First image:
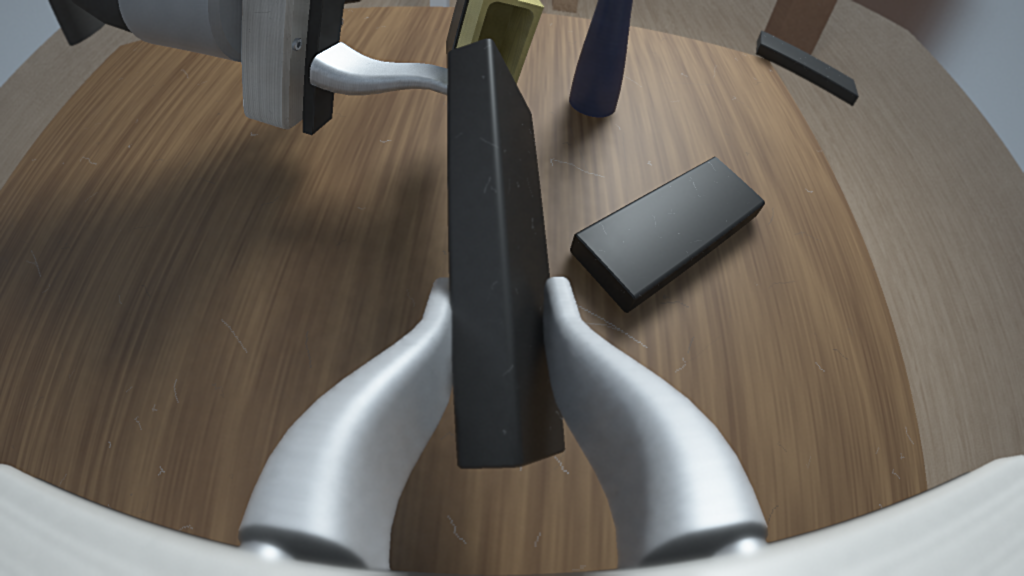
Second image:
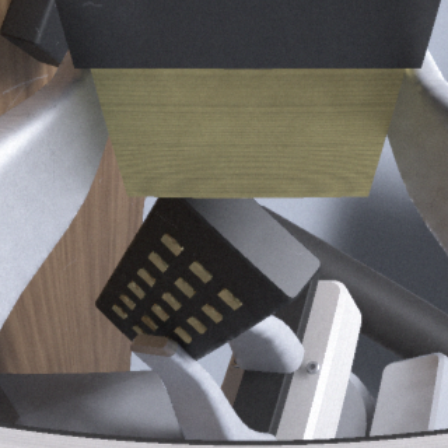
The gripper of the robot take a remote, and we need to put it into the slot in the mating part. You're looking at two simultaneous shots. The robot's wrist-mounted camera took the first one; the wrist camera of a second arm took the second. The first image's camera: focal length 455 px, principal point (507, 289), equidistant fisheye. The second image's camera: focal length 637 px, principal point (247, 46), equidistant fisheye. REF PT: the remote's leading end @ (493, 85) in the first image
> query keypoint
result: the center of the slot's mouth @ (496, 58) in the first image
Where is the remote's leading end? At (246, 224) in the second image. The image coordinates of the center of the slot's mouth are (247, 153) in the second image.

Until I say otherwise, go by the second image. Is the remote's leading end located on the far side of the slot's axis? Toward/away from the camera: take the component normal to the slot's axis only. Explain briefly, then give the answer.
The second image: tip at (246, 224), slot at (247, 153)
The first image: tip at (493, 85), slot at (496, 58)
Let g be the gap along the axis, d the offset away from the second image's camera, and s the offset to the right in the second image
s ≈ -0.3 mm
In the second image it looks 14.2 mm out along the axis: 0.56 g - 0.83 d = 14.2
In the first image it looks 7.0 mm out along the axis: 0.39 g + 0.46 d - 0.8 s = 7.0
Solving: g = 20.9 mm, d = -3.0 mm
Final answer: No
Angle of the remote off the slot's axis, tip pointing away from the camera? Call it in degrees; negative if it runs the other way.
-4
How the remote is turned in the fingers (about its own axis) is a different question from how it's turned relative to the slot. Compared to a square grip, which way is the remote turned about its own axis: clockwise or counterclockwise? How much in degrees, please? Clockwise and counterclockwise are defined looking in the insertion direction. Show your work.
Across its tip, its midline runs from (186, 167) to (308, 281)
Square in the fingers, that would run from (171, 187) to (319, 258)
So it's rolled about 20° counterclockwise
Final answer: Counterclockwise, 20 degrees
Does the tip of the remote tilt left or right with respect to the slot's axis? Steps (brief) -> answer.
Tip at (246, 224)
50 mm back along its center line: (178, 294)
If it were straight, that would be at (246, 309)
The difference has a component of 68.2 px left
At about 3.8 px/mm, that's 68.2 / 3.8 = 17.9 mm
Its back end leans asin(17.9 / 50) = 21° that way, so its tip points right
Final answer: Right
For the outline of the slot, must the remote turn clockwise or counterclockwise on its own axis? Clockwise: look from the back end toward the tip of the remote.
Clockwise
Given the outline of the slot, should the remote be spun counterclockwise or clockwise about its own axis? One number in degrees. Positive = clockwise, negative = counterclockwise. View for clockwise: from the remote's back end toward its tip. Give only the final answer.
38
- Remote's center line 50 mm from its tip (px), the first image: (505, 256)
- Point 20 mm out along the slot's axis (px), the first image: (503, 85)
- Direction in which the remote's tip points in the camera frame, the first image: [-0.07, -0.95, 0.30]
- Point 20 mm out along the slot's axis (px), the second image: (247, 209)
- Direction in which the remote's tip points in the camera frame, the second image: [0.36, -0.60, -0.72]
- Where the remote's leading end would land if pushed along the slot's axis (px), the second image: (246, 168)
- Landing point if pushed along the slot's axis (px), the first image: (486, 56)
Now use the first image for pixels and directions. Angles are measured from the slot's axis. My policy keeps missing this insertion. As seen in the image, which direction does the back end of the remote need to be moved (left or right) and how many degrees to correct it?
Right, 7 degrees
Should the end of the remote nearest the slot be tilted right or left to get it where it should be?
left
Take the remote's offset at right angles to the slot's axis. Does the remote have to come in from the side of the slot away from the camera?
No
